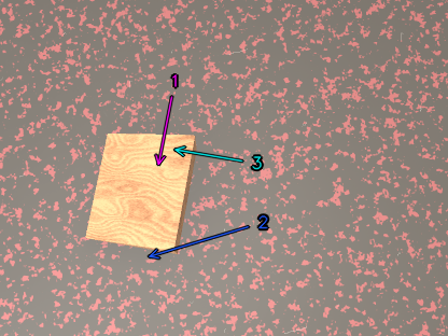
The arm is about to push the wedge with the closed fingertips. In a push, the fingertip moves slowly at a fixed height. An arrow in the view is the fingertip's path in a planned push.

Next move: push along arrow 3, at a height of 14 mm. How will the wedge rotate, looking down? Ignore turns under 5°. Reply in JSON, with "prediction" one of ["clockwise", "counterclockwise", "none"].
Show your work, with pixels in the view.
The push goes from (242, 161) to (175, 149).
In the view, it goes mostly left.
The center of mass is at (152, 192).
The push's line passes above the center of mass.
Pushing left, above the center of mass, turns it counterclockwise.
Answer: {"prediction": "counterclockwise"}
